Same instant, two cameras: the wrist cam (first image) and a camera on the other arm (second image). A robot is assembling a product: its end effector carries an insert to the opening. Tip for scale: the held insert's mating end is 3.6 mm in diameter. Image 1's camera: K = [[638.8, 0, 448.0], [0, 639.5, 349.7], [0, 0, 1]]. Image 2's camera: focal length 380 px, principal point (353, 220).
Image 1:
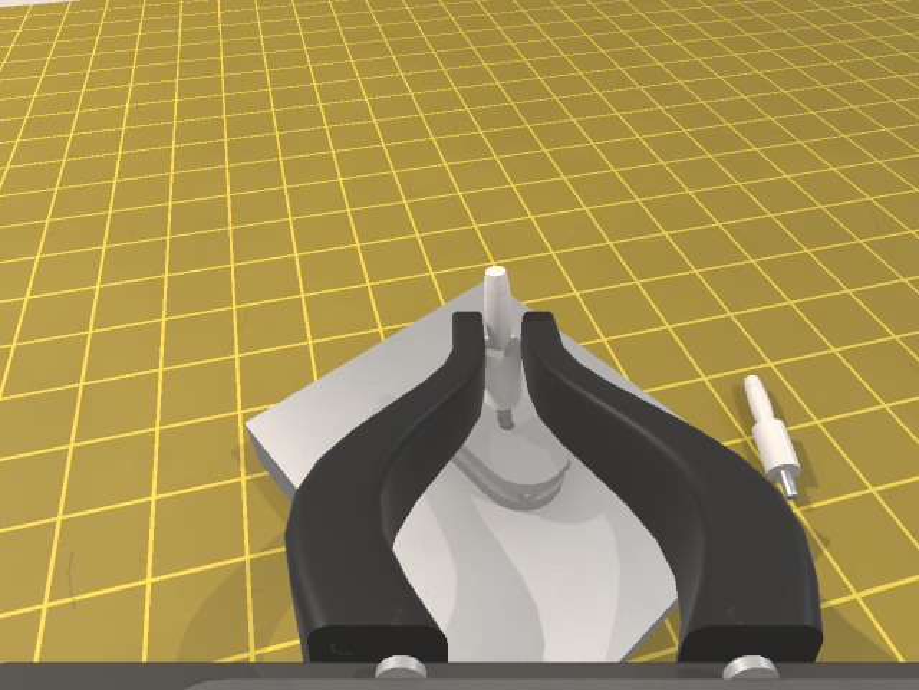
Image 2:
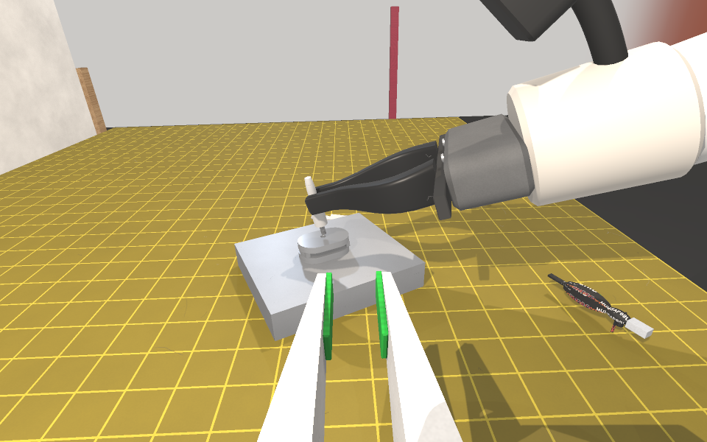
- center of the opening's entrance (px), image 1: (507, 424)
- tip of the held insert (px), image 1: (504, 421)
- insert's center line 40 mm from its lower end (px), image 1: (496, 289)
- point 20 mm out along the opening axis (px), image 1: (512, 374)
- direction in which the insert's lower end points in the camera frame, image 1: [0.10, 0.79, 0.61]
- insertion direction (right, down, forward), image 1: [0.00, 0.68, 0.73]
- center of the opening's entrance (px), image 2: (323, 236)
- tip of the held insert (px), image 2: (323, 233)
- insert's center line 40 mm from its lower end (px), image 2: (309, 184)
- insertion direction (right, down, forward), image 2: [0.02, 0.90, 0.44]
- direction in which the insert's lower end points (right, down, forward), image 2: [0.20, 0.85, 0.49]
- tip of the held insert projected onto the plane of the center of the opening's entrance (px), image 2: (324, 237)
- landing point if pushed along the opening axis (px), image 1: (504, 427)

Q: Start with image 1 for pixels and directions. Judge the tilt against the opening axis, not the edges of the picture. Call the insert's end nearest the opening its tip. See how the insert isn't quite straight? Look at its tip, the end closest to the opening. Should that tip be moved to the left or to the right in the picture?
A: Left

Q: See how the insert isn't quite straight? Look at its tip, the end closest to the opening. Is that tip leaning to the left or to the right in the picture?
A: Right

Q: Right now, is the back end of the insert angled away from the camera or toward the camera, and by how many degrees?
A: Away from the camera, 9 degrees

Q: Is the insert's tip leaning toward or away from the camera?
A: It's leaning toward the camera.

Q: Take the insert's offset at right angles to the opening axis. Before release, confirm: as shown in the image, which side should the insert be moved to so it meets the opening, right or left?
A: Right

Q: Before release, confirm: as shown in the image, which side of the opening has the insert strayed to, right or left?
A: Left

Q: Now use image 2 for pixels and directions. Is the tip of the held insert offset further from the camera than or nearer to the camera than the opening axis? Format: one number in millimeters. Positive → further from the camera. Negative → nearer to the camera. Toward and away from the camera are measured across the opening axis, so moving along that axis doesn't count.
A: -1.1

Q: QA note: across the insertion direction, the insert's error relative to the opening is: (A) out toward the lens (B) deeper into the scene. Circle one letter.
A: A

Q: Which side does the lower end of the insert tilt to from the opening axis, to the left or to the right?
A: right

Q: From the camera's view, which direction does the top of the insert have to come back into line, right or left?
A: Right
